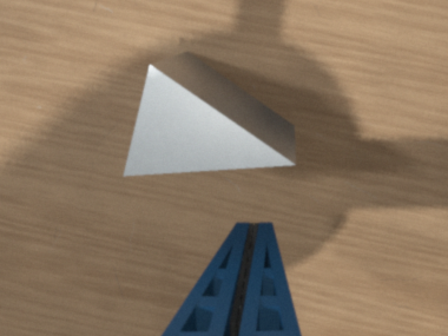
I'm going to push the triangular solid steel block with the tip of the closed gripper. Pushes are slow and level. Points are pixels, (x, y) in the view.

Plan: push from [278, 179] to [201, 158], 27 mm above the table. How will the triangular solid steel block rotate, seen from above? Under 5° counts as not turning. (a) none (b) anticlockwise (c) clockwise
a
